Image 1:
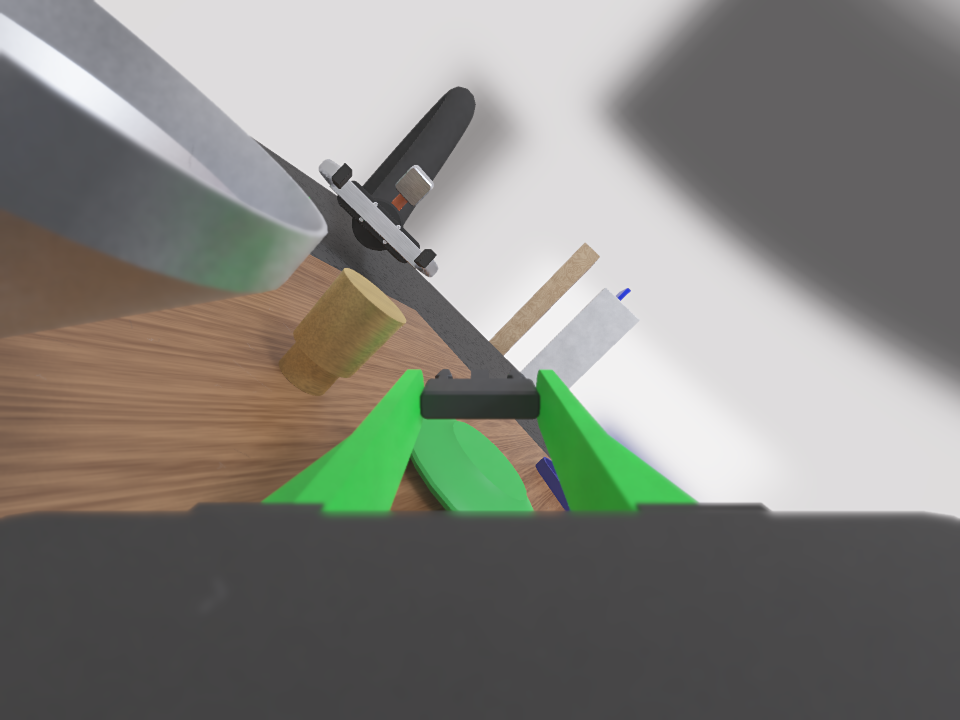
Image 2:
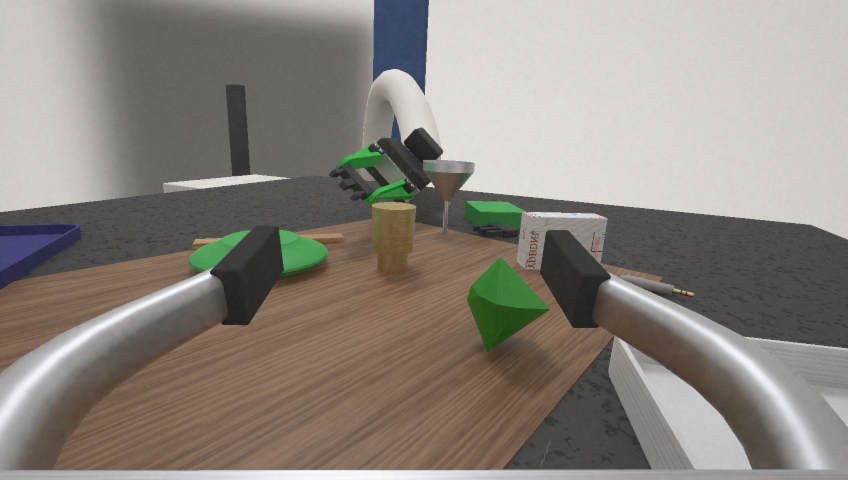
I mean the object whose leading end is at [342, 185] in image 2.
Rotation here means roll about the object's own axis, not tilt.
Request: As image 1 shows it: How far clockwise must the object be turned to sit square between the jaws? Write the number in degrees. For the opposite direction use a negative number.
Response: 0
